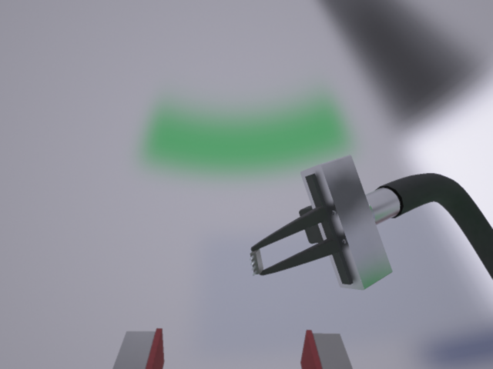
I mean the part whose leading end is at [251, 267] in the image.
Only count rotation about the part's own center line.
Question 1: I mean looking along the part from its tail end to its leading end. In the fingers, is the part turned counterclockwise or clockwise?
counterclockwise
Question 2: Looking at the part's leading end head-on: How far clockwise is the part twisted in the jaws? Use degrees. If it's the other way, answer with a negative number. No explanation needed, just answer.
+8
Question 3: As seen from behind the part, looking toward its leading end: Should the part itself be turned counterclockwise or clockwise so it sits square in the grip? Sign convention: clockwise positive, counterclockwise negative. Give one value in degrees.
+8
